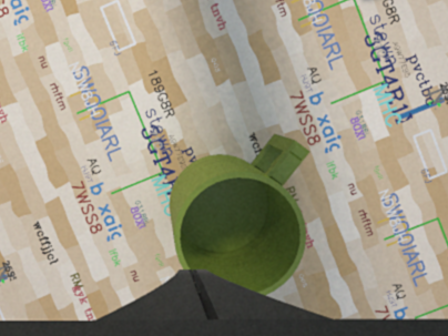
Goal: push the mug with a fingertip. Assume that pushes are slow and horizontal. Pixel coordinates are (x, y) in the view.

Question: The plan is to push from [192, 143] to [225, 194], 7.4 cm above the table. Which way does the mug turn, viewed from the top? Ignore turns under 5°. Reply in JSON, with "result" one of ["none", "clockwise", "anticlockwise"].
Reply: {"result": "none"}
